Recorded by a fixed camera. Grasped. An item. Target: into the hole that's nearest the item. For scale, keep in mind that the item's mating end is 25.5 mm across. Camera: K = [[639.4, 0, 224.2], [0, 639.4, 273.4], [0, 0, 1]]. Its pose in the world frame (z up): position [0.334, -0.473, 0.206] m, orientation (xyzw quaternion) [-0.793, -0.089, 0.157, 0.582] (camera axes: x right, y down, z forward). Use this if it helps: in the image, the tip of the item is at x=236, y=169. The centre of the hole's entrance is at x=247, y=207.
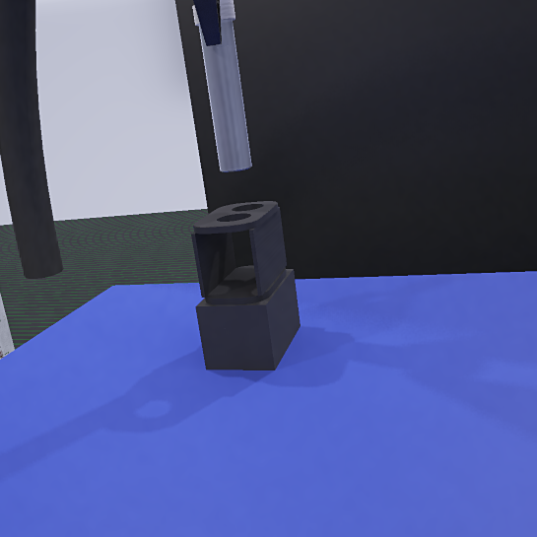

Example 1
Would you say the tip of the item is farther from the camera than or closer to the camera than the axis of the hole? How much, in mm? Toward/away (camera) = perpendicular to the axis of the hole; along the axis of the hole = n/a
Unclear from this view: probably between 9 mm closer and 10 mm farther. A closer look or another angle would help.

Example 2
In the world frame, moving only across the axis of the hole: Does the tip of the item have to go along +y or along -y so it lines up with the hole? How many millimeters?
Unclear from this view: somewhere between 7 mm -y and 3 mm +y. I'd look again from closer, or from another side.

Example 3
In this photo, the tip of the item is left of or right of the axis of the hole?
Left

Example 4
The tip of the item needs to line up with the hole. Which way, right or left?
Right

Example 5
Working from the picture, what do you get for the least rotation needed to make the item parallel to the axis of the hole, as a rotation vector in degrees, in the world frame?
[0, 0, 0]

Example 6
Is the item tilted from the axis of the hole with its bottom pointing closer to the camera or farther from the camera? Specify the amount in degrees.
0°

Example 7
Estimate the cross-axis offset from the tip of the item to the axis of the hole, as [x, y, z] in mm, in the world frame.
[5.2, -0.1, 0.0]

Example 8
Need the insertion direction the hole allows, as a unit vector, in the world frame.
[0.00, 0.00, -1.00]
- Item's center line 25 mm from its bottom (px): x=231, y=137
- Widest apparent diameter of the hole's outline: 33 px
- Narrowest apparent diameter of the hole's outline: 6 px
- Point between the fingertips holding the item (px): x=219, y=45
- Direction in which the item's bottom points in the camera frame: [0.14, 0.95, 0.27]
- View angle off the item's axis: 83°
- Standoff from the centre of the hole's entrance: 31 mm
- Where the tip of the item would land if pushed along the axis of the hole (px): x=241, y=207
